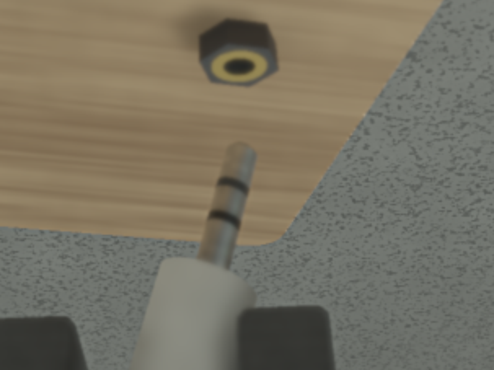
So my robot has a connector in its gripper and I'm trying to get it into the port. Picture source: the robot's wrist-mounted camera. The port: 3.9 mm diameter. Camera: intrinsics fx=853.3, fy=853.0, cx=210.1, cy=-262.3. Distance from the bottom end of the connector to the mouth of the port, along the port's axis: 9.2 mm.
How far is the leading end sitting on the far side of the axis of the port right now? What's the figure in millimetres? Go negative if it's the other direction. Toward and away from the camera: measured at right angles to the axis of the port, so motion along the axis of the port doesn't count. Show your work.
Leading end at [243, 147], port at [239, 66]
Gap along the axis ≈ 9.2 mm
Pushed straight in, it lands at [239, 71]
Its miss has a component of 5.6 px further from the camera
Scale that way ≈ 4.54 px/mm
Offset = 5.6 / 4.54 = 1.2 mm
Final answer: 1.2

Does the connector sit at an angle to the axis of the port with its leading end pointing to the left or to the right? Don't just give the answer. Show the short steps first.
Leading end at [243, 147]
10 mm back along its center line: [219, 240]
If it were straight, that would be at [248, 244]
The difference has a component of 29.1 px to the left
At about 9.67 px/mm, that's 29.1 / 9.67 = 3.0 mm
Its back end leans asin(3.0 / 10) = 17° that way, so its leading end points to the right
Final answer: Right
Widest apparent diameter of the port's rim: 33 px
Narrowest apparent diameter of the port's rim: 18 px
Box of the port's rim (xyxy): [222, 57, 255, 75]
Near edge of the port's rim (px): [238, 57]
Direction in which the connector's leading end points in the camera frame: [0.28, -0.61, 0.75]
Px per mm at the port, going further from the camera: 4.6
